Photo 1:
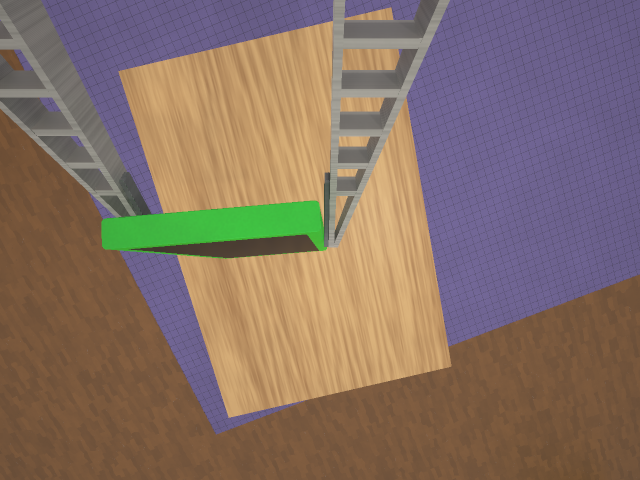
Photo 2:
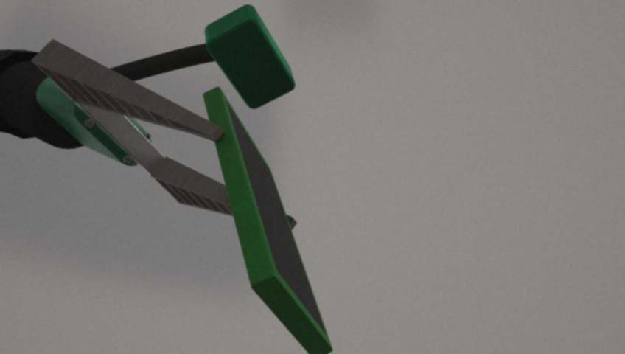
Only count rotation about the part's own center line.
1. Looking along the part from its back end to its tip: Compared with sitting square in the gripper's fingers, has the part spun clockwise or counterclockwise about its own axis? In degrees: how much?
Counterclockwise, 5 degrees

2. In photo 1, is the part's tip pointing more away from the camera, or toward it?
Away

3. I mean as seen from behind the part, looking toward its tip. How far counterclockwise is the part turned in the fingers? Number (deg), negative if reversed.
5

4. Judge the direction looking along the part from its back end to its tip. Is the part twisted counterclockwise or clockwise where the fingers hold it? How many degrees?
Counterclockwise, 5 degrees
